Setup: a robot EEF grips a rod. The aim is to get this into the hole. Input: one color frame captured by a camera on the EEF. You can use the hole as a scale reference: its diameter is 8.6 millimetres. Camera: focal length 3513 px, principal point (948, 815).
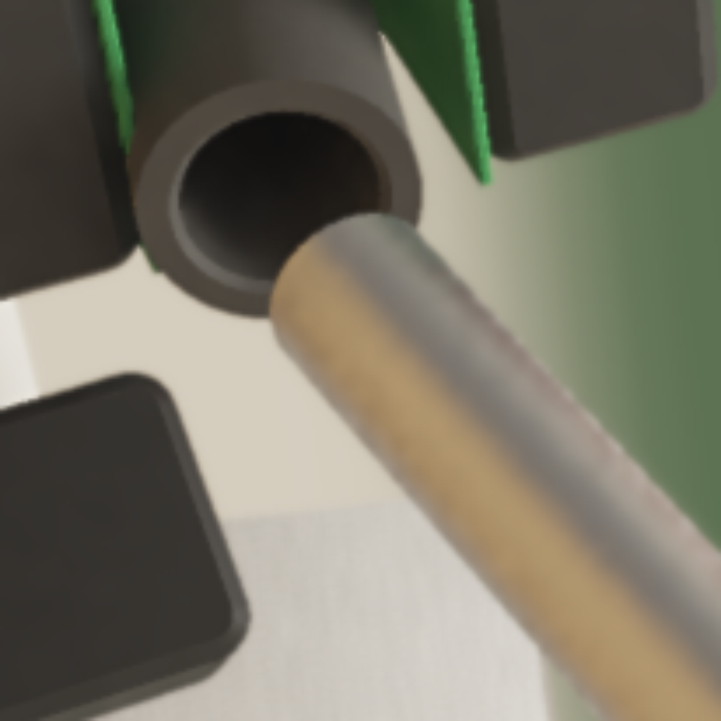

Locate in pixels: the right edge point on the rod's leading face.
(432, 257)

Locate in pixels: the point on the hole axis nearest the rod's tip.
(310, 320)

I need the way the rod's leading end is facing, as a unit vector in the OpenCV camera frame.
[-0.56, -0.60, 0.57]

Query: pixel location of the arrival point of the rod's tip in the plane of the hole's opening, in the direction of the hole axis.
(322, 177)

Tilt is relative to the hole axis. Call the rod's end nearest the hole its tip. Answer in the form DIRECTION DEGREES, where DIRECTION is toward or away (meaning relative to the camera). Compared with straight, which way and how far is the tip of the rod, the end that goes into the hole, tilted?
toward 3

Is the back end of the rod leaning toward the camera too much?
No

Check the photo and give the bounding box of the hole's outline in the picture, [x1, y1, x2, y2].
[179, 116, 382, 286]

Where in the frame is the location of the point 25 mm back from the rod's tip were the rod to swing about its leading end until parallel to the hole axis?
(458, 694)

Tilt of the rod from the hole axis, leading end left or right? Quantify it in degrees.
left, 18°

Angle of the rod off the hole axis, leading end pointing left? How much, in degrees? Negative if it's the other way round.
+18

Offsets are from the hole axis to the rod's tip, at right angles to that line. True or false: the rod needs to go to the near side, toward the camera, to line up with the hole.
False

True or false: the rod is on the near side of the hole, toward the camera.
True

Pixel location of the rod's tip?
(352, 294)

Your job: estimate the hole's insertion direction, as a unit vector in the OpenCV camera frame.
[-0.27, -0.68, 0.68]

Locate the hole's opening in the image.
(281, 203)

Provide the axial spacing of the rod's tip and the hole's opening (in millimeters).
9 mm
